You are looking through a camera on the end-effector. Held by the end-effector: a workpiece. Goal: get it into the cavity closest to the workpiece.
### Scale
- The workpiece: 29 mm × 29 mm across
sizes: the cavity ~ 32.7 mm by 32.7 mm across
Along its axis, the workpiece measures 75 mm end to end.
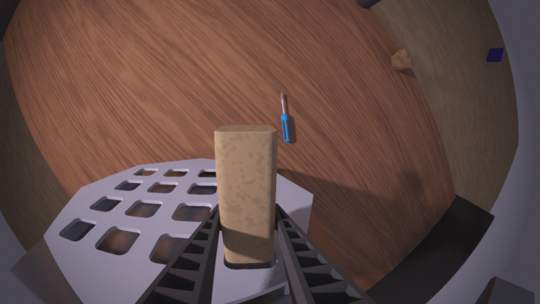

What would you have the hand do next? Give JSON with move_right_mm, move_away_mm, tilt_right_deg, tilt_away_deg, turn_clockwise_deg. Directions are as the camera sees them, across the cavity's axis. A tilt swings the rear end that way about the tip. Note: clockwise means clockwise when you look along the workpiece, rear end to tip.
{"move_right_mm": 0.6, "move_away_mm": -0.9, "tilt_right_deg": 0, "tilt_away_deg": 0, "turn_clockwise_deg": 0}
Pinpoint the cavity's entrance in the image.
(249, 250)
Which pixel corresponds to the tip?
(248, 247)
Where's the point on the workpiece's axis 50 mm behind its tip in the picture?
(246, 175)
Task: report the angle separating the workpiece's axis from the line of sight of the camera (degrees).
48.1°
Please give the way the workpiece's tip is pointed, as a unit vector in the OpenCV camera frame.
[-0.02, 0.97, 0.24]
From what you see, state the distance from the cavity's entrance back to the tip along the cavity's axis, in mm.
2.2 mm
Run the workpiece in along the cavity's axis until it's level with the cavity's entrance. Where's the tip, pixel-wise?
(249, 250)
